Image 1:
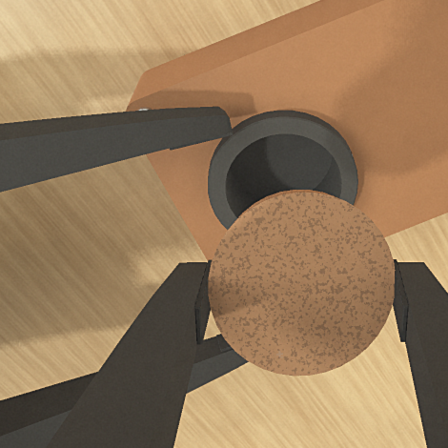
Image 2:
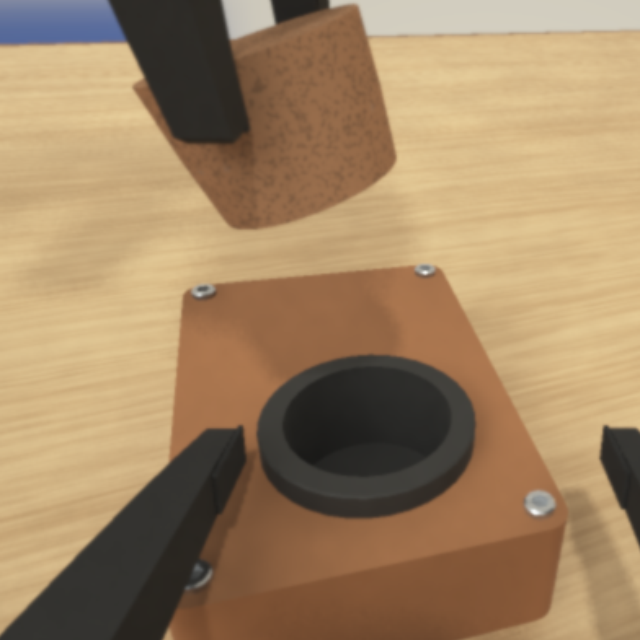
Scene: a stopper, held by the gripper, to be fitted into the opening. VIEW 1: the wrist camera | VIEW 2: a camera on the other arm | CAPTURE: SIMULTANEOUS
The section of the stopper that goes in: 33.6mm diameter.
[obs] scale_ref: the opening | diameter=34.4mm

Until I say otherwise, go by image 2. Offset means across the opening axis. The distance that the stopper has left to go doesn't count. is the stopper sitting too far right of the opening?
no
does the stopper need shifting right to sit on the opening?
yes
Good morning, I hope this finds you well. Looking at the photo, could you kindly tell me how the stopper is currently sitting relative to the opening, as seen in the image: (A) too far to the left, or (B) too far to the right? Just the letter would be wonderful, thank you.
A
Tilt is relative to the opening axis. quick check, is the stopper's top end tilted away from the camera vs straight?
yes
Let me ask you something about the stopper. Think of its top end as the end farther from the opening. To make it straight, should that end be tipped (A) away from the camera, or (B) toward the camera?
B
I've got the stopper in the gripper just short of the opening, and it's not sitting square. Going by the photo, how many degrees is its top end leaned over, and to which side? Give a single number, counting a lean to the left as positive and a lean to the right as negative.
19°
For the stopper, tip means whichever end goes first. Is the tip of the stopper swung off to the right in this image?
Yes.
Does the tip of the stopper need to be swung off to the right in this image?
No.
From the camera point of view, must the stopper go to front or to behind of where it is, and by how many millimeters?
To front, 2.5 mm
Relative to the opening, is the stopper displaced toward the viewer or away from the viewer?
Away from the viewer
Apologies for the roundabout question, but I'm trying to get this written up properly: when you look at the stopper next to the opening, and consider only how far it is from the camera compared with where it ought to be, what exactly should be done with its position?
Move it closer to the camera
